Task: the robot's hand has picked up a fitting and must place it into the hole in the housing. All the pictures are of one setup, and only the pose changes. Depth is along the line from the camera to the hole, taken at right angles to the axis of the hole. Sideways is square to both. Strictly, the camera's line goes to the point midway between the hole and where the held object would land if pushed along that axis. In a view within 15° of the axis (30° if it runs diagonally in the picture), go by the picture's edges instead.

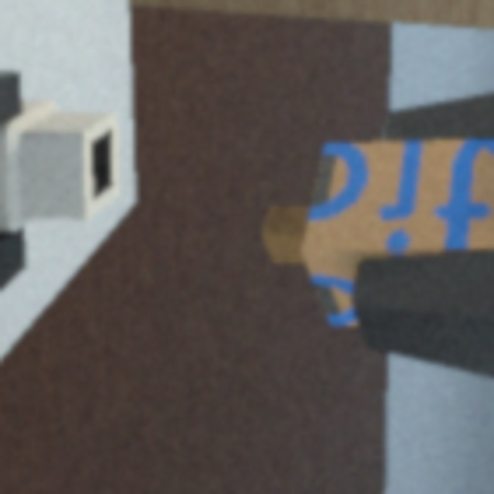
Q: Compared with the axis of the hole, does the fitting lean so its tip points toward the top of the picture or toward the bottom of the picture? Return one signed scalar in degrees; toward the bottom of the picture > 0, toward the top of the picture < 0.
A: +2
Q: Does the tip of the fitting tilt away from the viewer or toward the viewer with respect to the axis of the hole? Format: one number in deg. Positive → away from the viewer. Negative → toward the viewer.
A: +1
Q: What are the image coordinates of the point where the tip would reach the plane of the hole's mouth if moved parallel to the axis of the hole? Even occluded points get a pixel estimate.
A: [107, 231]

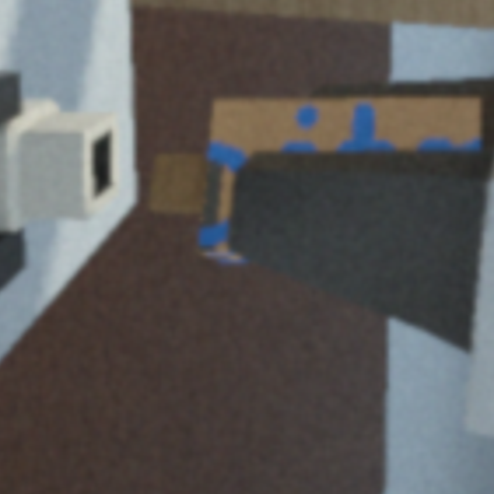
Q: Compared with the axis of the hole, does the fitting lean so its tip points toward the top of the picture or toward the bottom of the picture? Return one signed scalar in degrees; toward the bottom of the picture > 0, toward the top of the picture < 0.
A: +2
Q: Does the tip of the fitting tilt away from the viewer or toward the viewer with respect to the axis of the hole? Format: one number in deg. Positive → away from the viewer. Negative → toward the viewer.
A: -10
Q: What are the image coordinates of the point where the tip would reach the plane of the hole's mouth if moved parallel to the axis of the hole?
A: [81, 182]

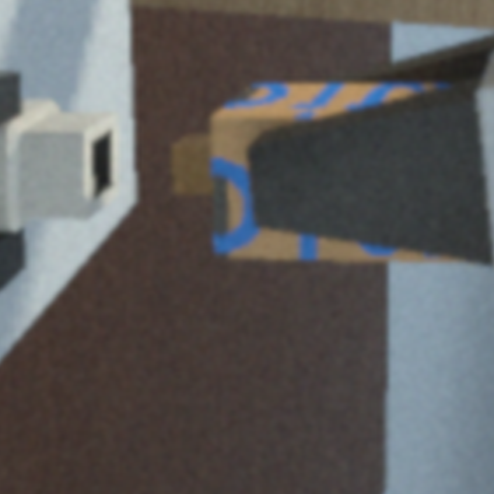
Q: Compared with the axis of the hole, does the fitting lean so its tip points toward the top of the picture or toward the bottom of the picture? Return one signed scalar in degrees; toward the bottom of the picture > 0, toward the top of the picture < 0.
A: 0
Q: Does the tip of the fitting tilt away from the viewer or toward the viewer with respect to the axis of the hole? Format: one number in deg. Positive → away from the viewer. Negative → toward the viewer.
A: 0
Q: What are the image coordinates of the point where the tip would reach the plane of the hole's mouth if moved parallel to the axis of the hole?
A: [101, 163]

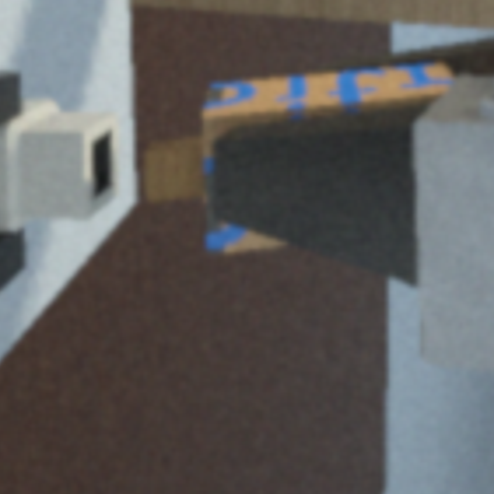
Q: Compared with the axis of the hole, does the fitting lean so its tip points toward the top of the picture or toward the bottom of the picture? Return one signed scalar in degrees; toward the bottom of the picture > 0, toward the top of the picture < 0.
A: +7
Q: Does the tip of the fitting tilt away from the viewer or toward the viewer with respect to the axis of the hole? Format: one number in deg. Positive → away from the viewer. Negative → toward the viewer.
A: -17
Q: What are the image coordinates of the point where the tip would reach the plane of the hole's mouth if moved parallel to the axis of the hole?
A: [97, 171]

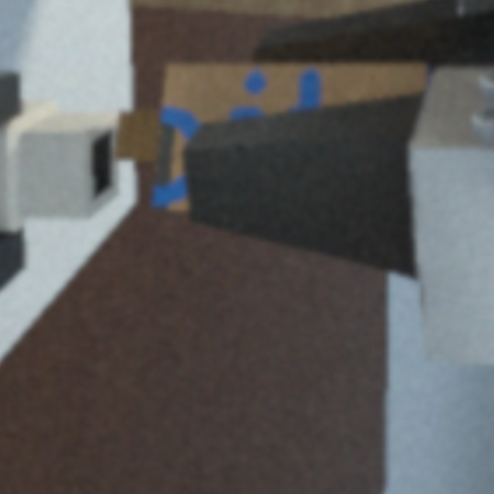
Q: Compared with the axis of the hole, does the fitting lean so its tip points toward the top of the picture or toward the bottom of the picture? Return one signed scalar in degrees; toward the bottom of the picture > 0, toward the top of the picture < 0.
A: 0
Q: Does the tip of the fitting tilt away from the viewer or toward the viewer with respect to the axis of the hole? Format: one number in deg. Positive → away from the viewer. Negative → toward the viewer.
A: -5
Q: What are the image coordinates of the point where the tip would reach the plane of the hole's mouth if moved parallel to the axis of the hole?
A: [100, 135]

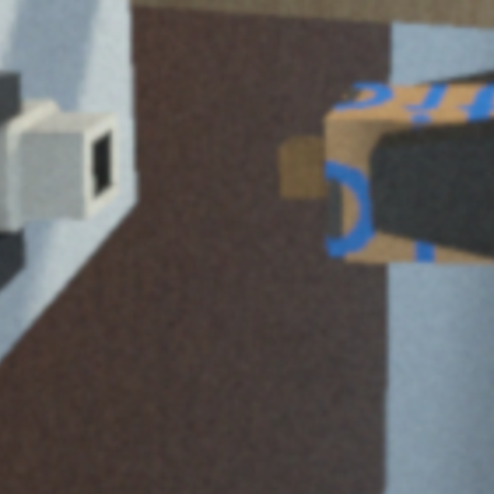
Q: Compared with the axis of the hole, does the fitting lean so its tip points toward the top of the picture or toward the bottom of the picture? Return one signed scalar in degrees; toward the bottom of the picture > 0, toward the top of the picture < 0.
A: 0
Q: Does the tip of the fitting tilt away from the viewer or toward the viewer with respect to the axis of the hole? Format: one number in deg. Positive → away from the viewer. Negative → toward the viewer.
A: 0
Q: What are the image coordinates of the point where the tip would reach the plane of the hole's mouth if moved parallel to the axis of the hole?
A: [102, 164]

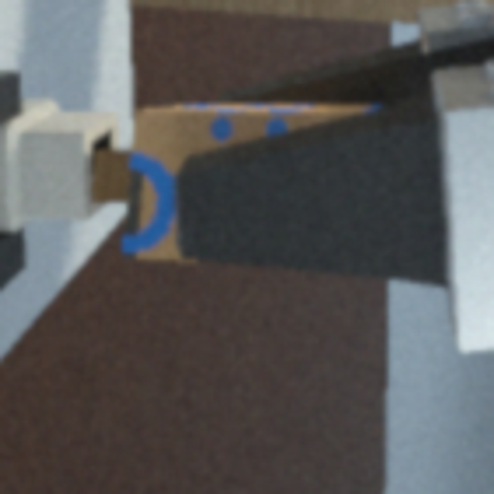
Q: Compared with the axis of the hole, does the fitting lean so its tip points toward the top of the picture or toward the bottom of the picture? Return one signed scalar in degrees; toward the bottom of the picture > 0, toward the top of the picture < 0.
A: 0
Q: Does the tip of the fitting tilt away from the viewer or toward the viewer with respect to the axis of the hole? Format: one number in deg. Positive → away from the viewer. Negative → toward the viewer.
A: +1
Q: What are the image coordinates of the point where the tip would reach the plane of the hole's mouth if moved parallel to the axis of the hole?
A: [98, 174]
